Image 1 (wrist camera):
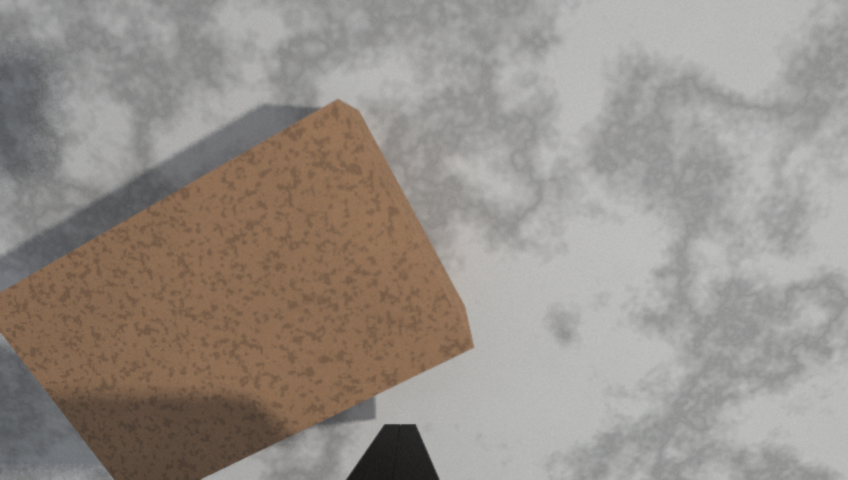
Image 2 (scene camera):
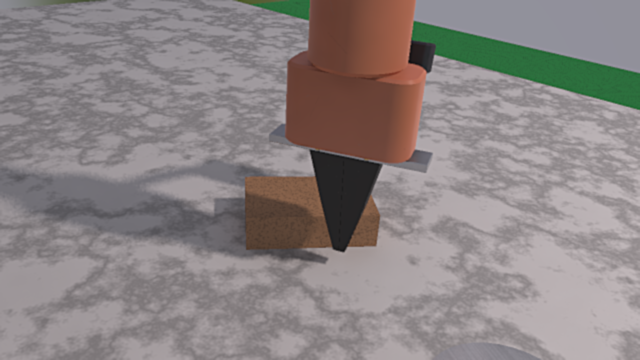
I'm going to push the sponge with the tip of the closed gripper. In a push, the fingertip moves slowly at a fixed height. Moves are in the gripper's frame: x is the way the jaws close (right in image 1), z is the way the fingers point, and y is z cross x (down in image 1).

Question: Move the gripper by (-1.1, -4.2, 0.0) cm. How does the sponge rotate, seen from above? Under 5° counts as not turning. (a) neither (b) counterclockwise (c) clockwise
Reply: b

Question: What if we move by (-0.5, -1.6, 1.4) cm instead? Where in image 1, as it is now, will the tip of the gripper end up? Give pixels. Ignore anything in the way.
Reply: (388, 363)
